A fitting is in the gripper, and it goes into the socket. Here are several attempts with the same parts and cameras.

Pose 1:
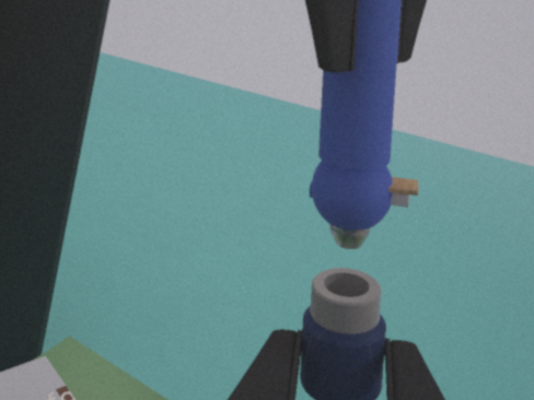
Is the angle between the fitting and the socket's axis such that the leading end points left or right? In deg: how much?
0°
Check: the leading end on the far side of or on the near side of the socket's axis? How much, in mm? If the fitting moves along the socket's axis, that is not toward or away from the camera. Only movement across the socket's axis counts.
0.0 mm
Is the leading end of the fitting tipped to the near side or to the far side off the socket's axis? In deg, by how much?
0°
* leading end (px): (348, 243)
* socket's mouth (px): (346, 284)
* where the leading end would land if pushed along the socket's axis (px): (346, 284)
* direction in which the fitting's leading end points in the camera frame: [-0.04, 0.99, 0.13]

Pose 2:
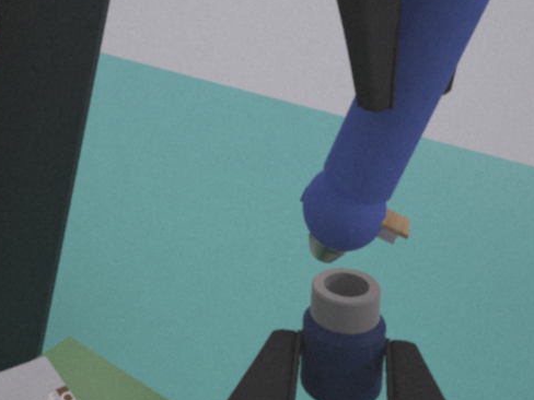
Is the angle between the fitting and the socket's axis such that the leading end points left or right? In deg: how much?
left, 20°
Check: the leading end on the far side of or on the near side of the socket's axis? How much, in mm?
near side, 1.4 mm
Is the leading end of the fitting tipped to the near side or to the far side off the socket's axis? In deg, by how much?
far side, 7°
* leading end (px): (322, 253)
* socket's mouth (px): (346, 284)
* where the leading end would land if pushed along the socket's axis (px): (320, 285)
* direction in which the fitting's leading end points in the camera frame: [-0.36, 0.89, 0.27]

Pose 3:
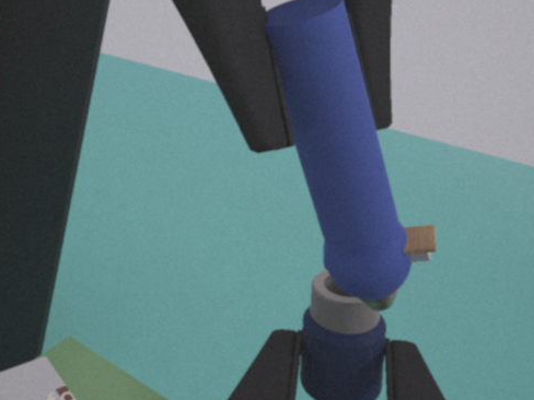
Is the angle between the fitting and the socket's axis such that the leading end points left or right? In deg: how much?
right, 16°
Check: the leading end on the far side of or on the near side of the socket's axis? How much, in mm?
near side, 6.4 mm
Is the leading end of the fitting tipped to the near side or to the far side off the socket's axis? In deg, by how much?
far side, 15°
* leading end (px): (380, 300)
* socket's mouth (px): (346, 284)
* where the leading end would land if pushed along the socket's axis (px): (380, 305)
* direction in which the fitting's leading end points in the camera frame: [0.27, 0.91, 0.31]
